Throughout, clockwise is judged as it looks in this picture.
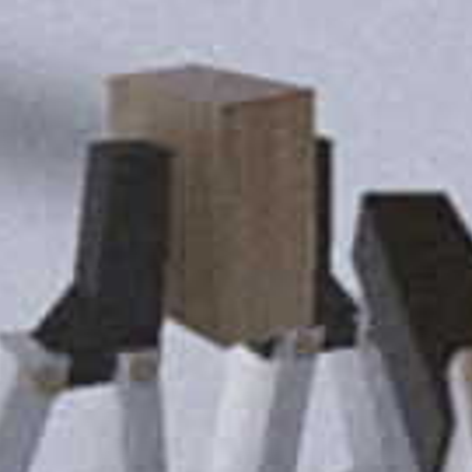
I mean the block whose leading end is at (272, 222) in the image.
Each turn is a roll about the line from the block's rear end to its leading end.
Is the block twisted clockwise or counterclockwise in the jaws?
counterclockwise
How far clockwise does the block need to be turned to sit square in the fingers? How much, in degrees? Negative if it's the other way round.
5.3
